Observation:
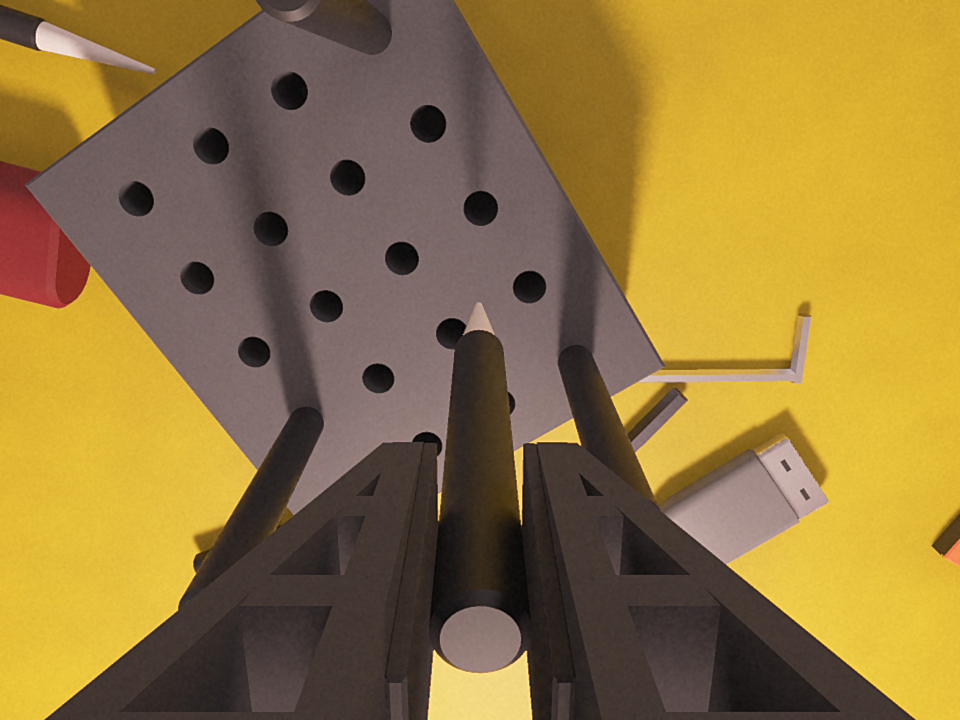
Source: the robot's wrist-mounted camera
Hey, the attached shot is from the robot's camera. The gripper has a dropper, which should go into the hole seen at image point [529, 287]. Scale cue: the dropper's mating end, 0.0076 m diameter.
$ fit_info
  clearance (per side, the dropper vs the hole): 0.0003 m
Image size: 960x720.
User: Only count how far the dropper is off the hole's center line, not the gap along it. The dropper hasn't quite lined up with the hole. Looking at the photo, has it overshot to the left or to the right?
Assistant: It has overshot to the left.
